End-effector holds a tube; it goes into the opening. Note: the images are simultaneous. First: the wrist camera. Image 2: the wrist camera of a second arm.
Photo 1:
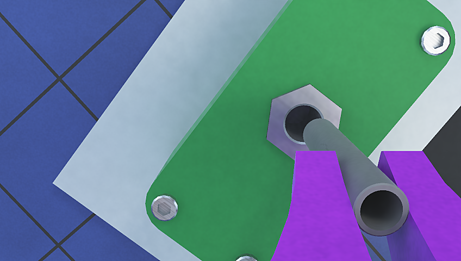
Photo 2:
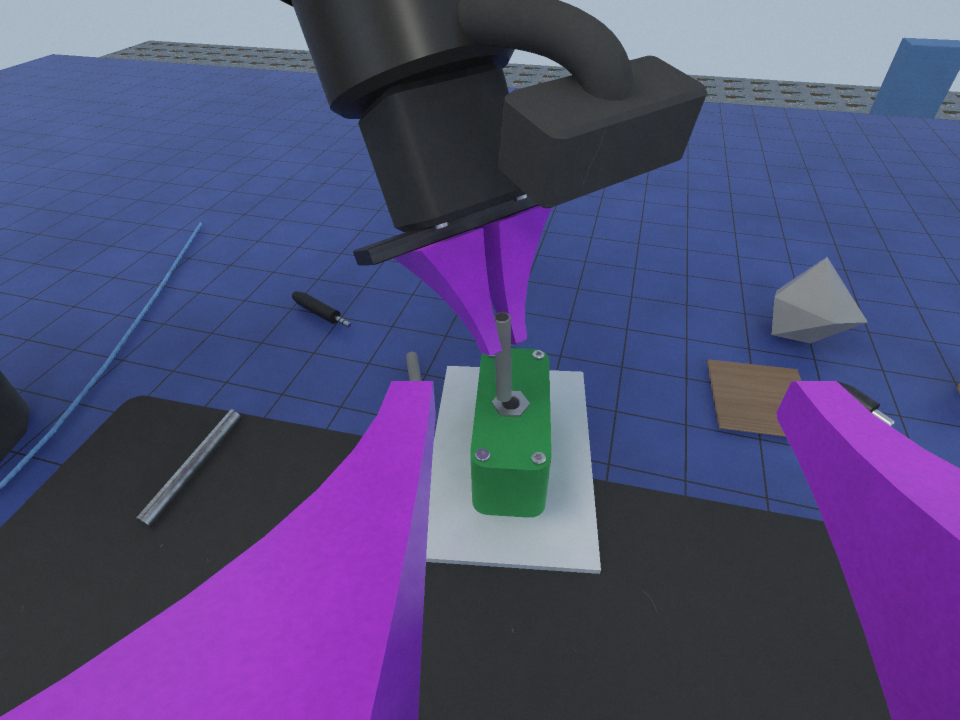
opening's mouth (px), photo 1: (303, 124)
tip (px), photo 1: (319, 134)
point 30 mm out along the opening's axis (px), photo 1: (323, 155)
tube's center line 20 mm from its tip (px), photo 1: (339, 158)
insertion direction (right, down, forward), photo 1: [0.03, -0.18, 0.98]
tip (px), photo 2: (503, 396)
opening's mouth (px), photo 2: (510, 402)
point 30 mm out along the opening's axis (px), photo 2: (512, 354)
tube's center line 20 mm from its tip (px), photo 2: (503, 364)
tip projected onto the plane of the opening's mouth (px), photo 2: (503, 402)
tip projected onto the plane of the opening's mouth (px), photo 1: (317, 131)
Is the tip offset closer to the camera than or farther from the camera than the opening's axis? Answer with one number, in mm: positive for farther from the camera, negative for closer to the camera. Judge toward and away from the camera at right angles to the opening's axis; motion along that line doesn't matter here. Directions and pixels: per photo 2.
-0.5
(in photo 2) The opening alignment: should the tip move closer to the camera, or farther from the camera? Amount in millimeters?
0.5 mm farther
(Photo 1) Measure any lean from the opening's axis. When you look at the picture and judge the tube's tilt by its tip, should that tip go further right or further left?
The tip should go further right.
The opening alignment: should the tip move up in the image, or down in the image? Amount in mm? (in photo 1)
1.5 mm up
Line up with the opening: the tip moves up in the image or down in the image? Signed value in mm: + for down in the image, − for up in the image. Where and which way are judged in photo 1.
-1.5
